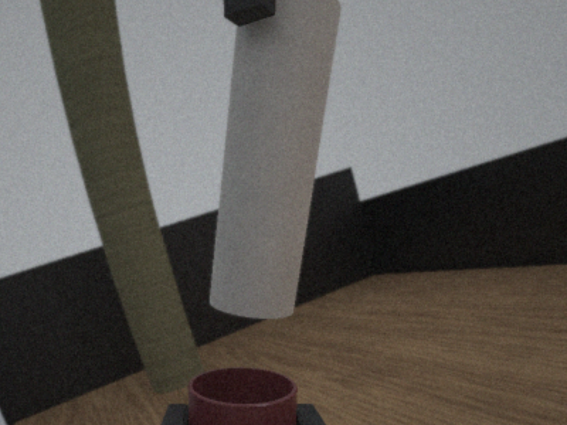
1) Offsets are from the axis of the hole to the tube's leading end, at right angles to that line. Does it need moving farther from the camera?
No.
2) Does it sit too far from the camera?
Yes.
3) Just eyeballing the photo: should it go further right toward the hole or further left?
It should go further left.
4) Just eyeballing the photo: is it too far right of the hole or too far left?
It's too far right.
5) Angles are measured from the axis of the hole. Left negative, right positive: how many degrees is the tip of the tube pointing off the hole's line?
-6°
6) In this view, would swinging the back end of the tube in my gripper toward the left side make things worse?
No
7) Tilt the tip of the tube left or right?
Right
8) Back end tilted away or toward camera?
toward
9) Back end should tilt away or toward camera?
away
